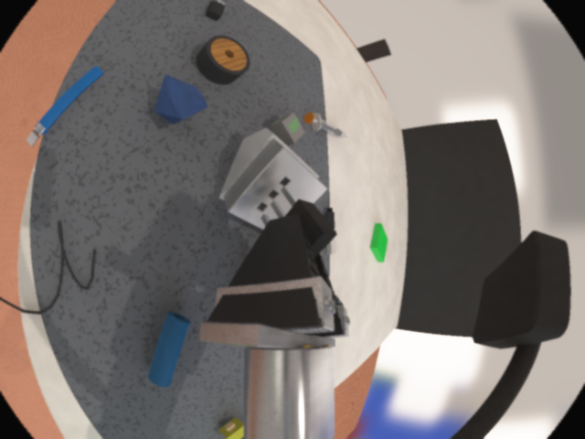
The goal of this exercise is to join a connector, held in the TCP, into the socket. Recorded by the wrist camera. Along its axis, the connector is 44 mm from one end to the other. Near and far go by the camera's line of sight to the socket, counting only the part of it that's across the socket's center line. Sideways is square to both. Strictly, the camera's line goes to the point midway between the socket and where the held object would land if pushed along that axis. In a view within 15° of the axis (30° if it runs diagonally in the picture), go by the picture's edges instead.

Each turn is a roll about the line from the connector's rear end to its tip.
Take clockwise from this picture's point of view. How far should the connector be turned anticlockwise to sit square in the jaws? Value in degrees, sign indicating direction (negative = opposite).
-30
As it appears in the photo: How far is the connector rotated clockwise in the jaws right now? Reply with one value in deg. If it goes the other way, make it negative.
-30
